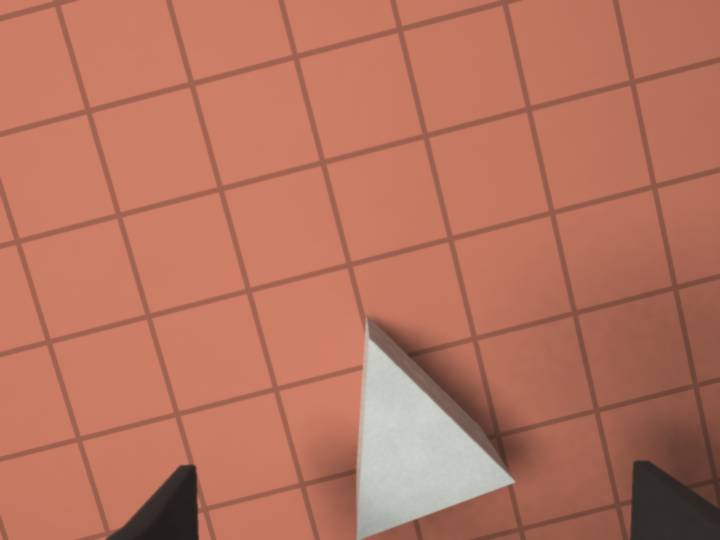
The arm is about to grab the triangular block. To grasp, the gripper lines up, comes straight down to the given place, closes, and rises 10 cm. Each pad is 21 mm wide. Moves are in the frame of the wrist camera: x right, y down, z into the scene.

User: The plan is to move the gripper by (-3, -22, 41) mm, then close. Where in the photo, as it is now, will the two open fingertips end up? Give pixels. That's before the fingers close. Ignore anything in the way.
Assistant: (232, 375) and (549, 372)

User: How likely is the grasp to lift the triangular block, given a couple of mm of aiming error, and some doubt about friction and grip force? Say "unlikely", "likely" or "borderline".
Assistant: likely
